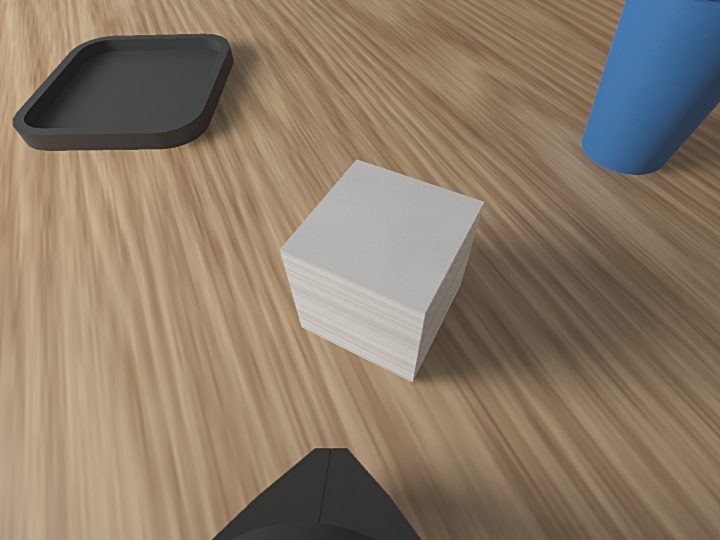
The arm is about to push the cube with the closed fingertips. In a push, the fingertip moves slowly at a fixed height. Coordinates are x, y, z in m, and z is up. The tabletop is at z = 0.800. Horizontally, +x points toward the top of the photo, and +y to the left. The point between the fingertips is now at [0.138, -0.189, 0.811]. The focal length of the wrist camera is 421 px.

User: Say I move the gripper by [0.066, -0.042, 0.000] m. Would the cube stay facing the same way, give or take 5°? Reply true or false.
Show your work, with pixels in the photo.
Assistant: The push goes from [332, 468] to [436, 301].
In the photo, it goes mostly up.
The center of mass is at [384, 270]. Projected to the push's height, it's at [383, 292].
The push's line passes right of the center of mass.
Pushing up, right of the center of mass, turns it counterclockwise.
Answer: false

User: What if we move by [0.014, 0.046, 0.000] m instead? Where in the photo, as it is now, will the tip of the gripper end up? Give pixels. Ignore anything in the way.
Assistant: [207, 426]
